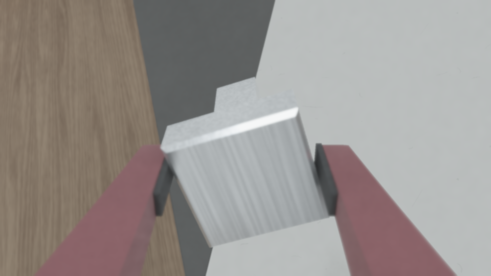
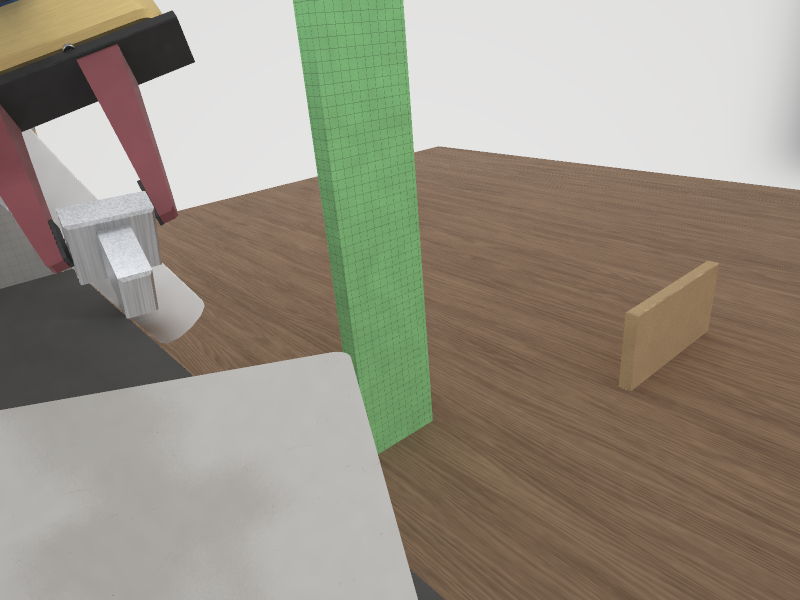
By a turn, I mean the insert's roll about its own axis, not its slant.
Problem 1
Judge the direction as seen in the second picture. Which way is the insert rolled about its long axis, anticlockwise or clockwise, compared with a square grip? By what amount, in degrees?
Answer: 18 deg clockwise

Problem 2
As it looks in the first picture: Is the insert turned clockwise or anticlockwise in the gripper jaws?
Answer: anticlockwise
